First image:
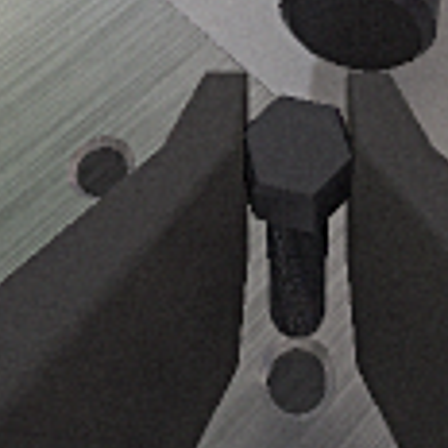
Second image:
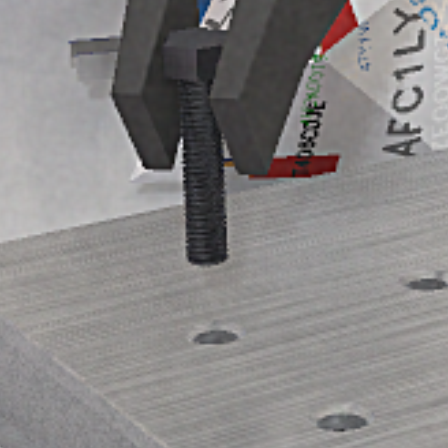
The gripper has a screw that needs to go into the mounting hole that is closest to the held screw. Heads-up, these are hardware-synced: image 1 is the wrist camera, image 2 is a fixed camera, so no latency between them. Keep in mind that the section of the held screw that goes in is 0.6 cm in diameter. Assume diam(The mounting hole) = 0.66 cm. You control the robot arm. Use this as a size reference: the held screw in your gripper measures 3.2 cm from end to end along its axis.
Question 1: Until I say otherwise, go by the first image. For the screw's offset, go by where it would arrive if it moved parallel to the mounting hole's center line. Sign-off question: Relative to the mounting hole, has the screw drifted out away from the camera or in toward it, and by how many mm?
Out away from the camera, 2.1 mm
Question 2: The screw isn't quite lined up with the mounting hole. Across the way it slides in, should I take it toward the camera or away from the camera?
toward
